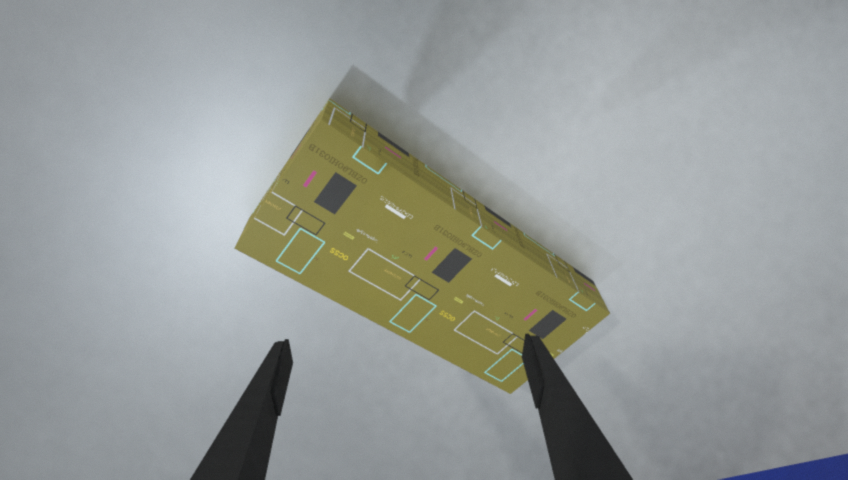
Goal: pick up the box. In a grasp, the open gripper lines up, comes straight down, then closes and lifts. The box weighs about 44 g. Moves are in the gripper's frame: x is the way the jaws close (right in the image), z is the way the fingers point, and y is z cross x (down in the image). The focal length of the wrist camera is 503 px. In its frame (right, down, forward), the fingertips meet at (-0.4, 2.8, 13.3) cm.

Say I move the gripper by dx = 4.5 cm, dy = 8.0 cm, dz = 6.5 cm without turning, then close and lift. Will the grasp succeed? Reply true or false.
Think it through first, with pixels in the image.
Open fingertips: (439, 369) and (570, 366)
Their height above the table: 1.4 cm
Way in: clear.
The fingers overlap it by 0.8 cm from their tips.
They meet a corner or a slope.
That's too steep for friction to hold.
Answer: false

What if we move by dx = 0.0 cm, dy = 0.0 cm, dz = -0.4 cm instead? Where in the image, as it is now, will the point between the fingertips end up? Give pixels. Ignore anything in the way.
(408, 359)

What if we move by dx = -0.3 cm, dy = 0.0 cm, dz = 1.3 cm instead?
(396, 314)
